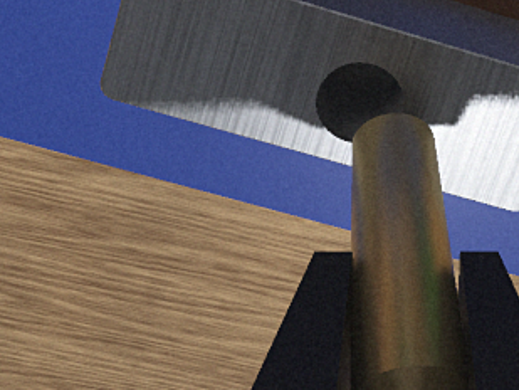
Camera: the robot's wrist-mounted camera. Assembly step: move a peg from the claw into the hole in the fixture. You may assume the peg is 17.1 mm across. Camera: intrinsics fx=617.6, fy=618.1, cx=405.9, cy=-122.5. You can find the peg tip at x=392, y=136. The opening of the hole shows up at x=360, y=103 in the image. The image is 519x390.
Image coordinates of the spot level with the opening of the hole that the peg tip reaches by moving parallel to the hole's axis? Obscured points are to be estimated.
x=392, y=124
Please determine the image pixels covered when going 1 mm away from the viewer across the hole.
4.3
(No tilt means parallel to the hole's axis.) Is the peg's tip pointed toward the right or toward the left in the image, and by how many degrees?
Toward the left, 4°
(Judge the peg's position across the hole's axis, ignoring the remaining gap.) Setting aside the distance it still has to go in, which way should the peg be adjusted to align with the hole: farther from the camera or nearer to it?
Nearer
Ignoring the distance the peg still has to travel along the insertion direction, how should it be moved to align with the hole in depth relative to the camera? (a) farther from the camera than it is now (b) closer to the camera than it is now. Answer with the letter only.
b
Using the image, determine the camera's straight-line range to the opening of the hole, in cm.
14.0 cm
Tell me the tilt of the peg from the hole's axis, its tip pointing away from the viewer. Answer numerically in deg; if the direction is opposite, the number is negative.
-14
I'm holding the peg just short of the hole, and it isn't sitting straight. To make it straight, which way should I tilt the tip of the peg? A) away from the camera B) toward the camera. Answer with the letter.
A
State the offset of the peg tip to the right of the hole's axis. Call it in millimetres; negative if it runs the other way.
7
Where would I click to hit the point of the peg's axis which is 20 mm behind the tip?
x=399, y=226
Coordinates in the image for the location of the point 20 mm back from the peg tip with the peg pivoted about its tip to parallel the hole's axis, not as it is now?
x=392, y=204
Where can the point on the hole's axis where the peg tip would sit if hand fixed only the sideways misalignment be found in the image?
x=358, y=114
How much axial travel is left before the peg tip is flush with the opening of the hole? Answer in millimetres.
4 mm
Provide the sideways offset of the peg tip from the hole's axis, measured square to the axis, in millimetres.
9
